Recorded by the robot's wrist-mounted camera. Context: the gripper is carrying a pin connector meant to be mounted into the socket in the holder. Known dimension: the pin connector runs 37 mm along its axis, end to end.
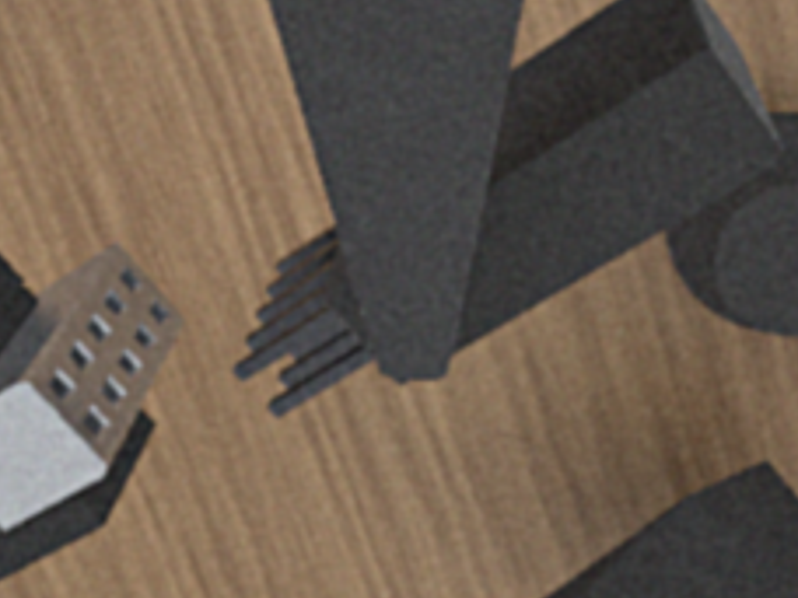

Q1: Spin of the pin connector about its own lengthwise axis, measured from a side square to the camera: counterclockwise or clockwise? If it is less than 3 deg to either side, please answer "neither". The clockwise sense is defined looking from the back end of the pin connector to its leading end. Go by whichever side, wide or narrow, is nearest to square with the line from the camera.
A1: Counterclockwise
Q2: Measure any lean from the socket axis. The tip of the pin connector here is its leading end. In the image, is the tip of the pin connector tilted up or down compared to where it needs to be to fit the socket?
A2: down
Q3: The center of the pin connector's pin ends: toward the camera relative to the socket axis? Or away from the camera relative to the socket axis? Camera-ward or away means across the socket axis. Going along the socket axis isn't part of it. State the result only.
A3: Away
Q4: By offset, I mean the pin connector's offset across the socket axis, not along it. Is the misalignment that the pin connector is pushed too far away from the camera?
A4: Yes
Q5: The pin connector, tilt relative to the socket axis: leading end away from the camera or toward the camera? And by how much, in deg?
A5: Toward, 1.1 deg
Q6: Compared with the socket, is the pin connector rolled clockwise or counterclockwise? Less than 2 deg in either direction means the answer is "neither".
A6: neither
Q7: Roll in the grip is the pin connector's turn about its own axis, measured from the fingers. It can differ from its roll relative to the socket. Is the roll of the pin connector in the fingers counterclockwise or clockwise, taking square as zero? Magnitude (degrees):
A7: 0.0 deg
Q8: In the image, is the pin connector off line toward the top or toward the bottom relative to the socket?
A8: Toward the bottom
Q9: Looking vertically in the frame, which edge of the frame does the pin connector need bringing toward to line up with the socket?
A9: The top edge
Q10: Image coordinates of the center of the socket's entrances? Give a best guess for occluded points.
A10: (114, 347)
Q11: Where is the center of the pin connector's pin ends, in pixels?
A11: (277, 334)
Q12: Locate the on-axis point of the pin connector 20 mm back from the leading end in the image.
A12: (504, 189)
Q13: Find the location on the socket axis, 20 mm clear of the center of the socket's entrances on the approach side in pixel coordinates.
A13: (328, 219)
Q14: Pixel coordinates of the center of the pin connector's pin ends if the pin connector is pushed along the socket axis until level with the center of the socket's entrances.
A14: (162, 399)
